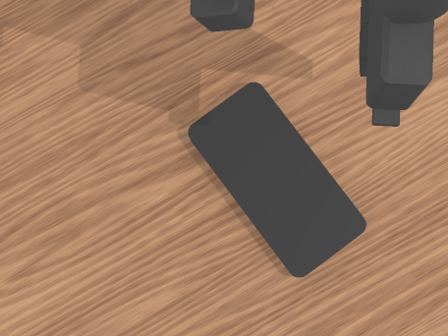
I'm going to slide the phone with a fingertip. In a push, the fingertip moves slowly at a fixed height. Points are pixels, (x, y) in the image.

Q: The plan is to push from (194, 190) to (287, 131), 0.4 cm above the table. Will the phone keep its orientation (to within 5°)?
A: No.
